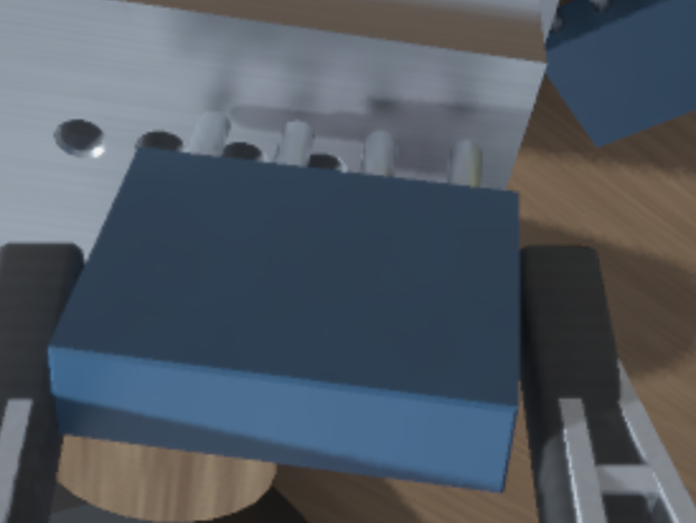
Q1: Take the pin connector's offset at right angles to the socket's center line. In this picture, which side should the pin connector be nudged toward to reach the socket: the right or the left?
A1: It should be nudged toward the left.

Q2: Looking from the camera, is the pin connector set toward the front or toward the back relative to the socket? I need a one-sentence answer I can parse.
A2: It is set toward the front.

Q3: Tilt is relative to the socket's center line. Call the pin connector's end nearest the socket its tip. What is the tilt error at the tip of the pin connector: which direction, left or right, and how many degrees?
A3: Right, 5°

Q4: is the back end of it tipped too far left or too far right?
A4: left

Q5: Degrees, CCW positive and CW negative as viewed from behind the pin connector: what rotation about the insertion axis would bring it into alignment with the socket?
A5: -6°

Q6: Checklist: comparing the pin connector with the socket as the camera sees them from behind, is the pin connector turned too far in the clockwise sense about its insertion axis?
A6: No

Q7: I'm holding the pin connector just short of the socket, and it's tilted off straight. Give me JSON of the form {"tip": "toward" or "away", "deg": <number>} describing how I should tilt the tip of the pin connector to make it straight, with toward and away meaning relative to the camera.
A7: {"tip": "toward", "deg": 6}
